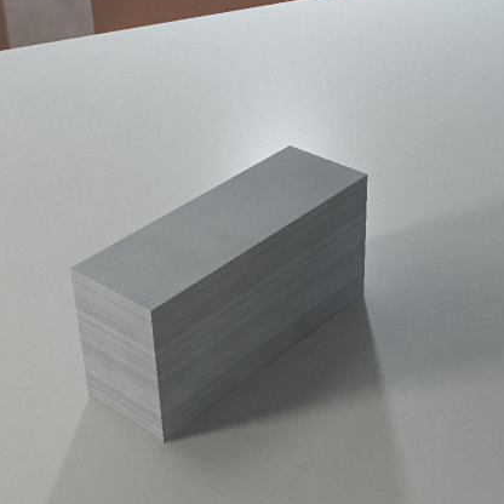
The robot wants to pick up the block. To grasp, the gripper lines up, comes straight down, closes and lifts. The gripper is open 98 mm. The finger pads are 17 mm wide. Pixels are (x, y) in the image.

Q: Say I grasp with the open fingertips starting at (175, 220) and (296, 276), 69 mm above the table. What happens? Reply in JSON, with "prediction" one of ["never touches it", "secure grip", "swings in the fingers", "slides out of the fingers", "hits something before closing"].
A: {"prediction": "secure grip"}
